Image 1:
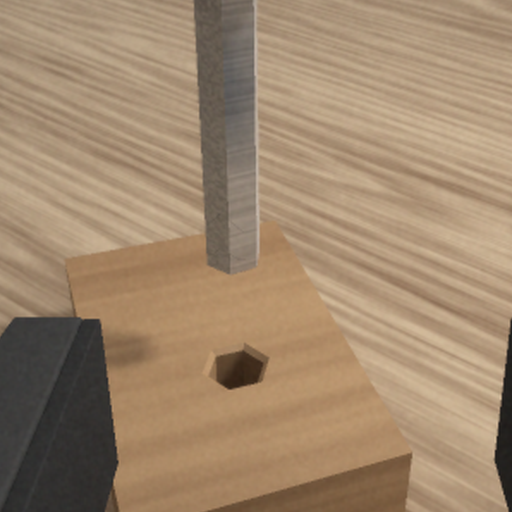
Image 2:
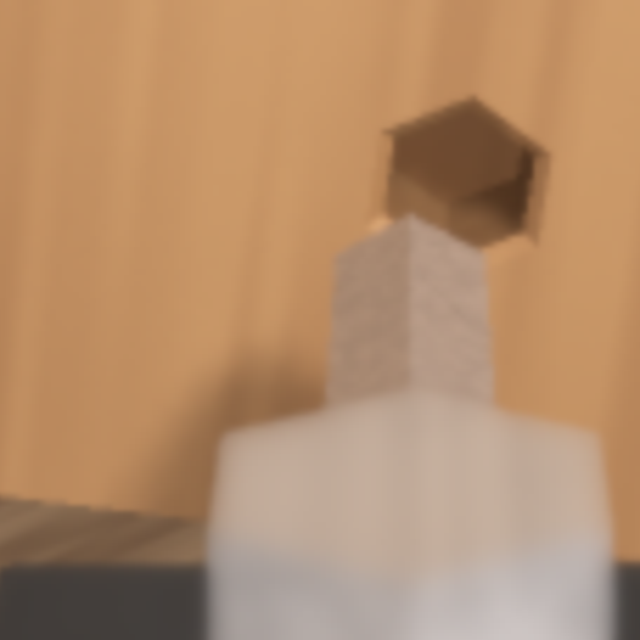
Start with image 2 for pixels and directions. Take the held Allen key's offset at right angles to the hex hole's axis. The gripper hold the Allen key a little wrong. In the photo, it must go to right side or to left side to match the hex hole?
Right side
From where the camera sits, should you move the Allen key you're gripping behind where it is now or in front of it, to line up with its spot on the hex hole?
Behind
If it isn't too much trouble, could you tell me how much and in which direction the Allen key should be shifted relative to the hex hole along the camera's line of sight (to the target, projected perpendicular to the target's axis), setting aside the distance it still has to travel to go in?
1 mm away from the camera
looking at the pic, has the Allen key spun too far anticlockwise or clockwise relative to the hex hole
anticlockwise
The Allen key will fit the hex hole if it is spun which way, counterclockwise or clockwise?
clockwise
